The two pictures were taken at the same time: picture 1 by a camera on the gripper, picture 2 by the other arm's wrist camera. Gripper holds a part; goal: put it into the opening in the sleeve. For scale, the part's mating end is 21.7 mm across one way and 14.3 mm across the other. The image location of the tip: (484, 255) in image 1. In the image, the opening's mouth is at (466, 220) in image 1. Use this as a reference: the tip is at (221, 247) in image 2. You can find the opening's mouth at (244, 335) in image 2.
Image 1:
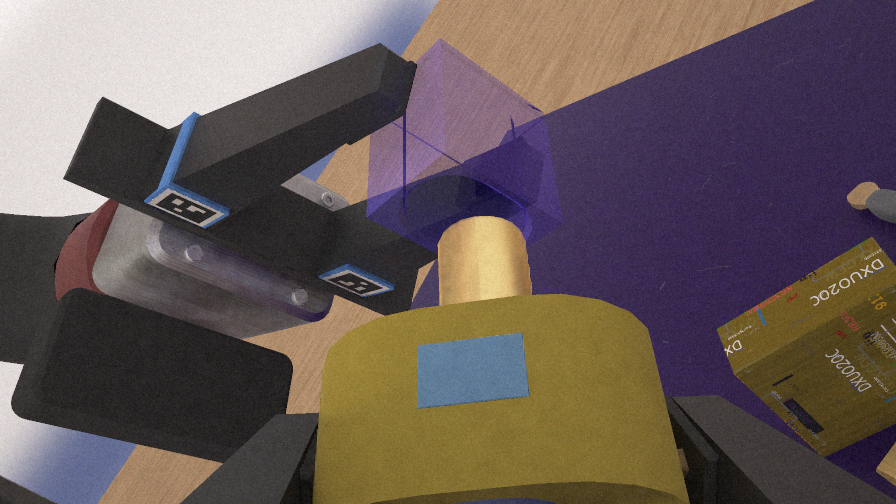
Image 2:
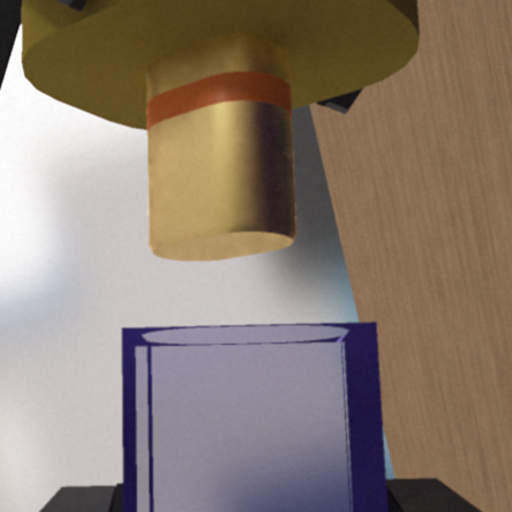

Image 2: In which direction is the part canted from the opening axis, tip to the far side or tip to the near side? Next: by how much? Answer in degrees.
0°

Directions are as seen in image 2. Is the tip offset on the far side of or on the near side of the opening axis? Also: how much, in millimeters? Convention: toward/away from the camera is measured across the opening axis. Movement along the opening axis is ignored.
Far side, 6.0 mm

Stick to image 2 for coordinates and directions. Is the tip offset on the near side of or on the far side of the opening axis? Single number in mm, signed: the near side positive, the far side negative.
-6.0

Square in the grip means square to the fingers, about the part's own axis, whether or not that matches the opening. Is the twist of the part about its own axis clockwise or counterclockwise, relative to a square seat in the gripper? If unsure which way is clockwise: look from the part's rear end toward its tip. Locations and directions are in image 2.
Counterclockwise

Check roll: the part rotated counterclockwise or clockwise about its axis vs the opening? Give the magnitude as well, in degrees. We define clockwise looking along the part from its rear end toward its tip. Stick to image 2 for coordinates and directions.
Clockwise, 38°

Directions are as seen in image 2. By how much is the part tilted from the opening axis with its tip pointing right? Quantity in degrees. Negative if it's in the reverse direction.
0
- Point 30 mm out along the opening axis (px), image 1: (475, 364)
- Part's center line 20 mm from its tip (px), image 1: (493, 361)
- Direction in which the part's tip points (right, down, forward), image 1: [-0.04, -0.79, 0.61]
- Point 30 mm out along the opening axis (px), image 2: (236, 112)
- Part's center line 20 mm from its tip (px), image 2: (217, 109)
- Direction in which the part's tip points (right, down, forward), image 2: [0.02, 0.99, -0.17]
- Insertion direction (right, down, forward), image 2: [0.02, 0.99, -0.17]
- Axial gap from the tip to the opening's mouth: 12.9 mm
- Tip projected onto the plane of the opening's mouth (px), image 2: (224, 341)
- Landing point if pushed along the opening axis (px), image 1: (479, 198)
